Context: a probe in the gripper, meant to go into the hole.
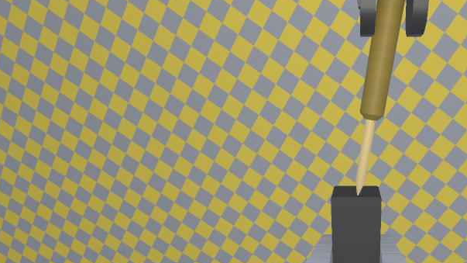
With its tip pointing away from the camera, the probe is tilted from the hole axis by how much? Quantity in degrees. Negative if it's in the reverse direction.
0
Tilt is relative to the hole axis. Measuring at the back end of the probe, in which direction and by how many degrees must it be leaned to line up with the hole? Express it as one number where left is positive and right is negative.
+9°
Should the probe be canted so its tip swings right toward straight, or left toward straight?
Right
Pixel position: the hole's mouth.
(358, 192)
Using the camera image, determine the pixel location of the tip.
(357, 195)
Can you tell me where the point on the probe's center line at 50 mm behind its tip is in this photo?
(381, 56)
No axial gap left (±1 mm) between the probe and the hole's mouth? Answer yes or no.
Yes
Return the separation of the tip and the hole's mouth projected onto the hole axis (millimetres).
0 mm
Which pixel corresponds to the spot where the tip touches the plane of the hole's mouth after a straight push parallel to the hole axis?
(357, 195)
